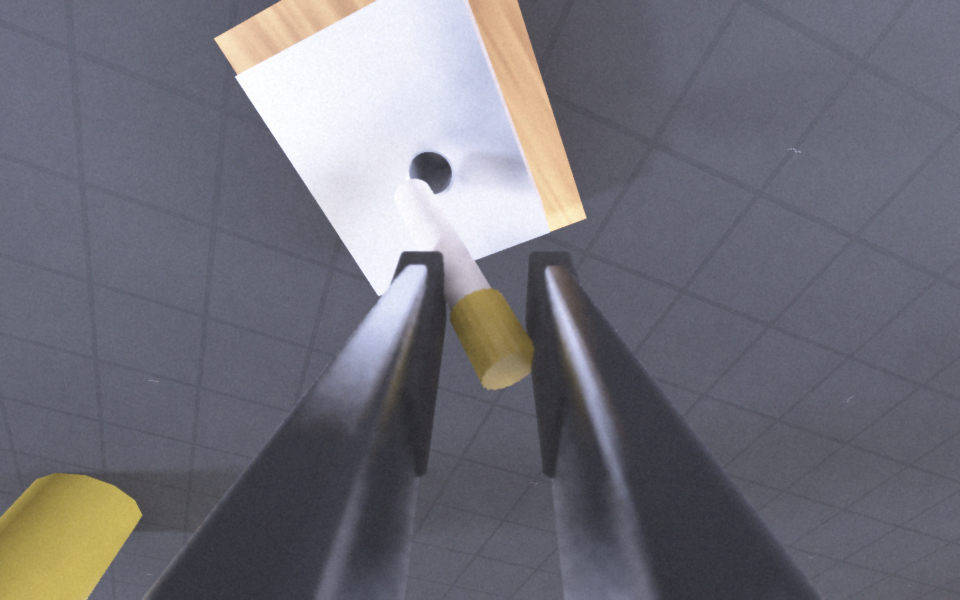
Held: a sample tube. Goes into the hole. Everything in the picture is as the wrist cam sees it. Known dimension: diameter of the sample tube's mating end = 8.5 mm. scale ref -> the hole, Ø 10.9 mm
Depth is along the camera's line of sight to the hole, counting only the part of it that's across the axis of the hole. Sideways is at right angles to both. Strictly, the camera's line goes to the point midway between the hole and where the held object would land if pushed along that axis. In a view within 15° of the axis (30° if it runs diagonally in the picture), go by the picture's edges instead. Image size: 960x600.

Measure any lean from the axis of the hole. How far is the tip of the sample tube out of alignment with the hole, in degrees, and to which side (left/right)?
30 degrees, left
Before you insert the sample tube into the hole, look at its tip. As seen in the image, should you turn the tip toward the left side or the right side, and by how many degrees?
The right side, 30 degrees
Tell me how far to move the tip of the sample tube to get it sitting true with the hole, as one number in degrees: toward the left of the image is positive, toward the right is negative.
-30°
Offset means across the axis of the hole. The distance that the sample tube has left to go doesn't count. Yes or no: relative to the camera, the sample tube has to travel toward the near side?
Yes
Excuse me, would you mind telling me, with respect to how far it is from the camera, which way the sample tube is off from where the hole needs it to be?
Too far from the camera
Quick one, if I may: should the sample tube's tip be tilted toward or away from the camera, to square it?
Away
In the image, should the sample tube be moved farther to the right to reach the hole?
Yes
